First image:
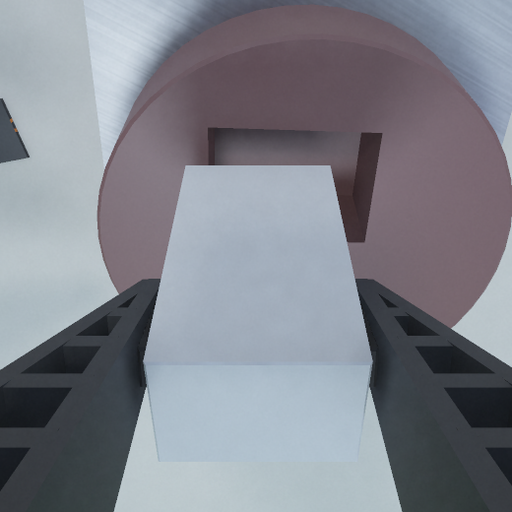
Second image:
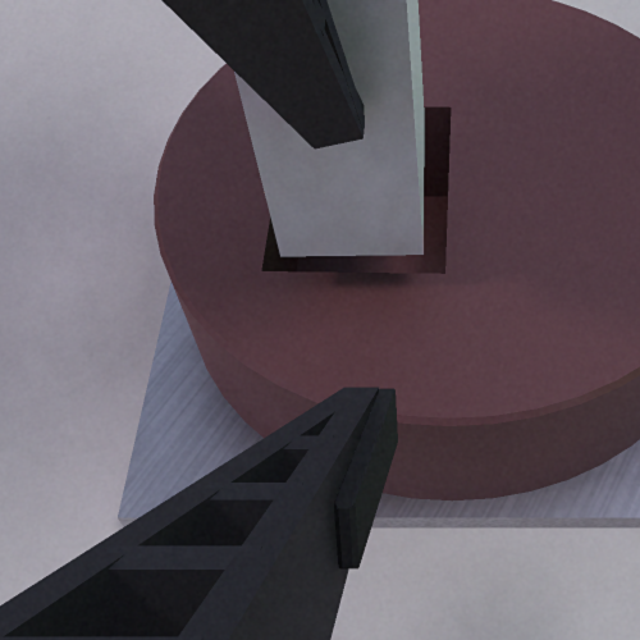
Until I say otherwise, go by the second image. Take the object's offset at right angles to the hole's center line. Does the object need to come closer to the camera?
No.

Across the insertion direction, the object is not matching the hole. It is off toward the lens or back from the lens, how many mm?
Toward the lens, 7 mm.

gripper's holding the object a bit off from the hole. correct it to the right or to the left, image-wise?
to the right

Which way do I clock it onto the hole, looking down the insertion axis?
Clockwise

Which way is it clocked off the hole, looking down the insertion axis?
Counterclockwise

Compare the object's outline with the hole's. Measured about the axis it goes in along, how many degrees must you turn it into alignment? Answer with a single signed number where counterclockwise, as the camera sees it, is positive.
-2 degrees
